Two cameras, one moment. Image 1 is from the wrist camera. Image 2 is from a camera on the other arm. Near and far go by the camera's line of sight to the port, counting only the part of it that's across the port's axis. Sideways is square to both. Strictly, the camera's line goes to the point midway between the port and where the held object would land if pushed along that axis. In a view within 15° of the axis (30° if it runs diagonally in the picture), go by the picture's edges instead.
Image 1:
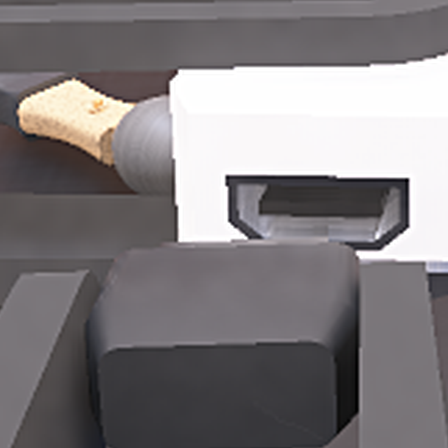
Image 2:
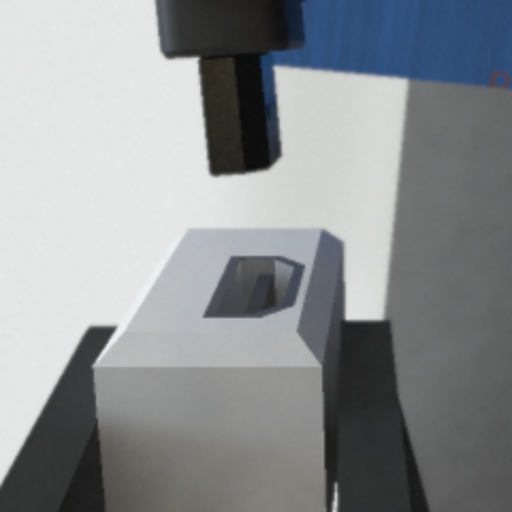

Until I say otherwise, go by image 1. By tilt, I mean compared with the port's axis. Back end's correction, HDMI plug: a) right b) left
b
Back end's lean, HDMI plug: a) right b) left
a
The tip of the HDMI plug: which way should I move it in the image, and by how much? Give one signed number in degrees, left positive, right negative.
-5°
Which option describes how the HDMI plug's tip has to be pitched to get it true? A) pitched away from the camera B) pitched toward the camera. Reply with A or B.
B
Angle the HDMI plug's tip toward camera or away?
toward
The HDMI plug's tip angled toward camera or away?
away
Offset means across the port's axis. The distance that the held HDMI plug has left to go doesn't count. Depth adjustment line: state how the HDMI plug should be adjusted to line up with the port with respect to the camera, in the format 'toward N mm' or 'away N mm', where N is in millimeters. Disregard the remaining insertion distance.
toward 2.0 mm
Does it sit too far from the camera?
Yes.
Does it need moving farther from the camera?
No.
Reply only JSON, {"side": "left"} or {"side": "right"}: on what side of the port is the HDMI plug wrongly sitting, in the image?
{"side": "left"}
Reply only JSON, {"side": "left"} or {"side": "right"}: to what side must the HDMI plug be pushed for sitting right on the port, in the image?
{"side": "right"}
